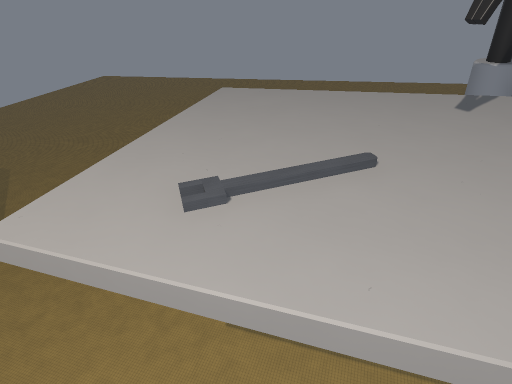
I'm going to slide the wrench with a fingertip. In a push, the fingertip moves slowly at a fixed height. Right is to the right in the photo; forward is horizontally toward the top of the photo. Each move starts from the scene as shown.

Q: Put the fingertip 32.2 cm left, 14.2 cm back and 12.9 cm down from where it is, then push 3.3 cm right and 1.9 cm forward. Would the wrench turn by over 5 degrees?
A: No.

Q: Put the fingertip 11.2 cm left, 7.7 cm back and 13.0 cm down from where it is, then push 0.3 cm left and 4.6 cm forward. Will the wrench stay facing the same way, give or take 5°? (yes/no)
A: no

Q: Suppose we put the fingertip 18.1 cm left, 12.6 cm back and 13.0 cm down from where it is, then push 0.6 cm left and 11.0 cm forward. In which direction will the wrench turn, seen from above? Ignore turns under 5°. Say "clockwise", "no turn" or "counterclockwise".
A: counterclockwise

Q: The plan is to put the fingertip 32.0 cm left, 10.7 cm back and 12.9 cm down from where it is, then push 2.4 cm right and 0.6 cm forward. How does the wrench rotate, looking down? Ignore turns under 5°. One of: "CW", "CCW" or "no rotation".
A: no rotation

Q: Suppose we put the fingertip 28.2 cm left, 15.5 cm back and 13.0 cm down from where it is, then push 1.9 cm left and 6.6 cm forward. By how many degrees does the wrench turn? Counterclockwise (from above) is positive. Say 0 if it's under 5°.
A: -19

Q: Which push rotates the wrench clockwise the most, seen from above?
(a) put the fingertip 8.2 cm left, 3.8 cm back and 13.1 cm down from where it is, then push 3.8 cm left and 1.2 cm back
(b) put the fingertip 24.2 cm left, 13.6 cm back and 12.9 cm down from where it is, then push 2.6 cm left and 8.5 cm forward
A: (b)

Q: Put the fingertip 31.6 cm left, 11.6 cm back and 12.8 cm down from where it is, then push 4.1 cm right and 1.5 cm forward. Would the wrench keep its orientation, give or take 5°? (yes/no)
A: yes
